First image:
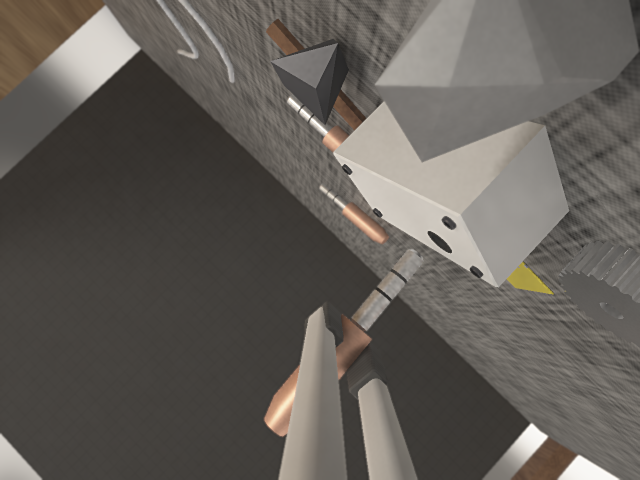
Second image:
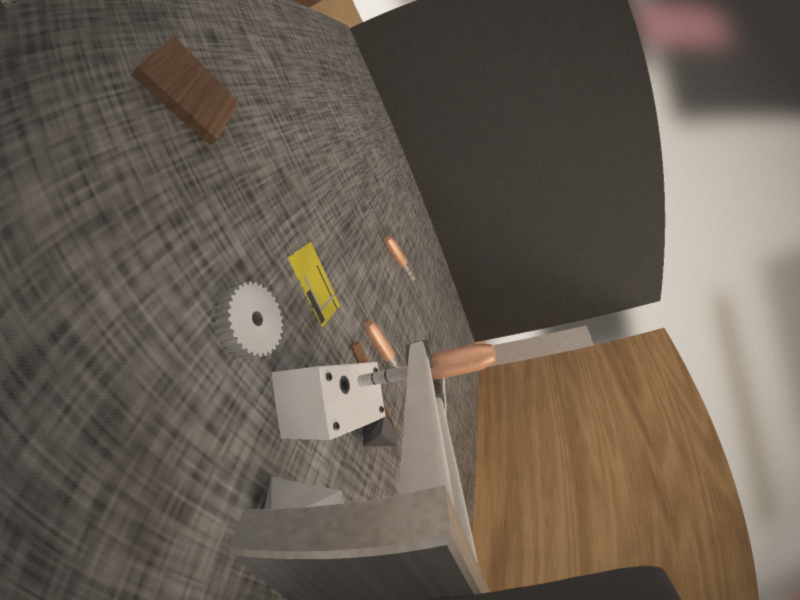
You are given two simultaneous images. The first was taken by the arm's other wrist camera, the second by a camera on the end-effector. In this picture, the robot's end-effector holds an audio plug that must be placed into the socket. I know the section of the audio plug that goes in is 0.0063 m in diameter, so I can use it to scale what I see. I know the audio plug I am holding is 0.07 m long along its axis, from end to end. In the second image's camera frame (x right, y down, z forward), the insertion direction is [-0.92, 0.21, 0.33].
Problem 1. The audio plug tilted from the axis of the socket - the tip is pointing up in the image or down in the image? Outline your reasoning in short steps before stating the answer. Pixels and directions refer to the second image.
Tip at [359, 381]
50 mm back along its center line: [451, 362]
If it were straight, that would be at [453, 368]
The difference has a component of 6.1 px up in the image
At about 2.18 px/mm, that's 6.1 / 2.18 = 2.8 mm
Its tail end leans asin(2.8 / 50) = 3° that way, so its tip points down in the image
Answer: Down
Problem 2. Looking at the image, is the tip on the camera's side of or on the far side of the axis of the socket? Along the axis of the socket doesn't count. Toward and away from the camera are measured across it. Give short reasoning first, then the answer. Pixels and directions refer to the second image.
The second image: tip at [359, 381], socket at [344, 384]
The first image: tip at [417, 253], socket at [439, 242]
Let g be the gap along the axis, d the offset away from the second image's camera, and s the offset downward in the second image
s ≈ -0.9 mm
In the second image it looks 7.9 mm out along the axis: 0.84 g + 0.55 d = 7.9
In the first image it looks -2.5 mm across the axis (right is positive): -0.79 d - 0.61 s = -2.5
Solving: g = 6.9 mm, d = 3.9 mm
Answer: Far side
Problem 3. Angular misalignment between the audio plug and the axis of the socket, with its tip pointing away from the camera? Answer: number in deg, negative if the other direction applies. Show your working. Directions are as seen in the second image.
If it were straight, the audio plug would be seen about 59° from end-on
It's seen about 57° from end-on
Its tail end leans 59 - 57 = 2° towards the camera, so its tip points away from the camera
Answer: 2
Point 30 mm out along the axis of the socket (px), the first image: [373, 311]
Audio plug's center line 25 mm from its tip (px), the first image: [367, 314]
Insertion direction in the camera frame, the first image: [0.70, -0.71, 0.09]
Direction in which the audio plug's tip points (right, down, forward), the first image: [0.65, -0.76, 0.08]
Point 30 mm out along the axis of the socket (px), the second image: [397, 378]
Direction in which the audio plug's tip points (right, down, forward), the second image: [-0.89, 0.27, 0.36]
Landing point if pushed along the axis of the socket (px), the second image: [348, 382]
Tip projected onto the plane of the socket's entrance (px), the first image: [431, 238]
